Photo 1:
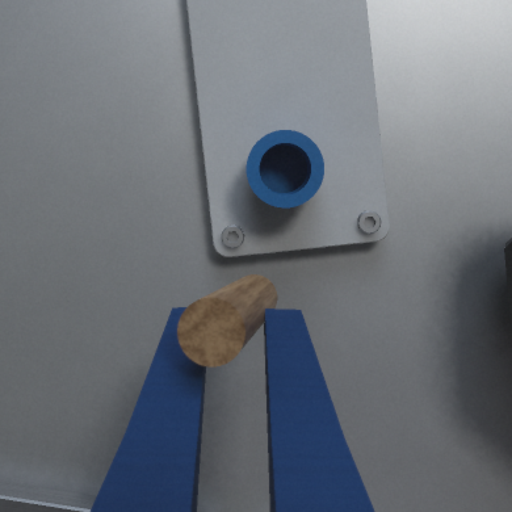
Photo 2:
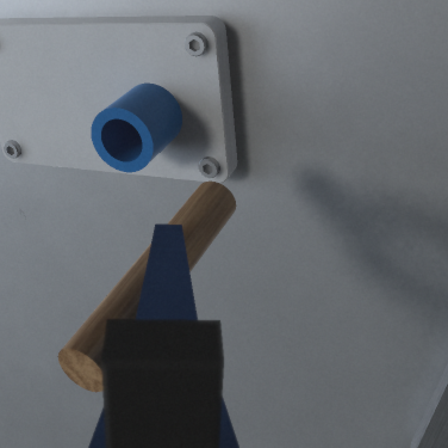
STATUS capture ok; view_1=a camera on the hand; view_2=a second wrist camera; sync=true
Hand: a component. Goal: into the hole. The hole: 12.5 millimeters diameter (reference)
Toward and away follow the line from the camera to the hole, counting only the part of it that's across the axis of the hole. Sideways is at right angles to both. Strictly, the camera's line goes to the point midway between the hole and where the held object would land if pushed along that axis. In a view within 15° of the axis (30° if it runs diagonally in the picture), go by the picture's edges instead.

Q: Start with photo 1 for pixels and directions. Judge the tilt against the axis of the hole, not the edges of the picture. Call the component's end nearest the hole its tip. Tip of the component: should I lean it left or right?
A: Left.
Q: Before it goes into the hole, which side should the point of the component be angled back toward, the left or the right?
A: It should be angled back toward the left.
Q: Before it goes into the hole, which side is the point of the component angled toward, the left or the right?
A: It's angled toward the right.
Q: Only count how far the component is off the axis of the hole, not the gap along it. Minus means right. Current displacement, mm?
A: 7.3 mm
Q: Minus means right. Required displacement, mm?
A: -7.3 mm
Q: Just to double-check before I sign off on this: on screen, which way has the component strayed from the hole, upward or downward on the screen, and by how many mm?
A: Downward, 29.9 mm
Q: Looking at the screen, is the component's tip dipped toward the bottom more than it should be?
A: Yes
